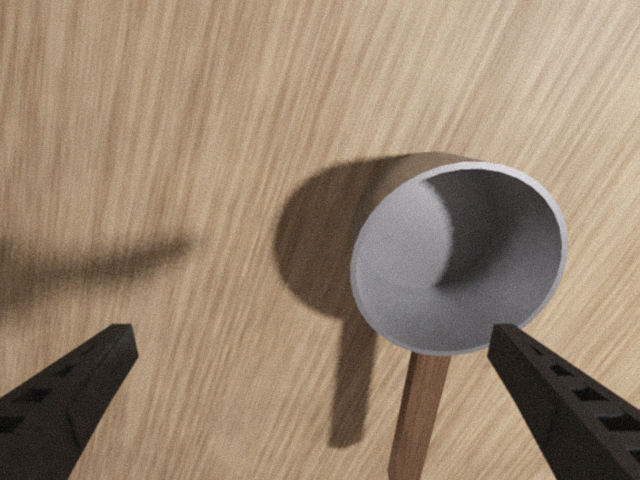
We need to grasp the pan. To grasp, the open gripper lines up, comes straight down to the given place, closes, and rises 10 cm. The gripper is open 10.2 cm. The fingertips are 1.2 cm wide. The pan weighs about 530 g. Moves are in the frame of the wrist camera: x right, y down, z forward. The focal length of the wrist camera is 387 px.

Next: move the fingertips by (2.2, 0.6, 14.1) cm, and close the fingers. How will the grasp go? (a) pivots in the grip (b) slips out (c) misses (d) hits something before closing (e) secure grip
a

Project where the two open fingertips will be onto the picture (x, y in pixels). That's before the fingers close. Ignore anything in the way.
(273, 293) and (429, 293)

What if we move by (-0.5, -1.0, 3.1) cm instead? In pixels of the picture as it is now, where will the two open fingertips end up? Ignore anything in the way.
(161, 291) and (438, 292)

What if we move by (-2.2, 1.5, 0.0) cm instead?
(58, 391) and (413, 390)

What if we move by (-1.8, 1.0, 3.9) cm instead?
(138, 339) and (400, 339)

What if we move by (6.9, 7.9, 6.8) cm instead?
(355, 472) and (574, 471)

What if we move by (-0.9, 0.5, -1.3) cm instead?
(73, 374) and (474, 373)

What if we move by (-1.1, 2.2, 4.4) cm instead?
(160, 366) and (414, 366)

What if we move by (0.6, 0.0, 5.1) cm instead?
(209, 308) and (452, 309)
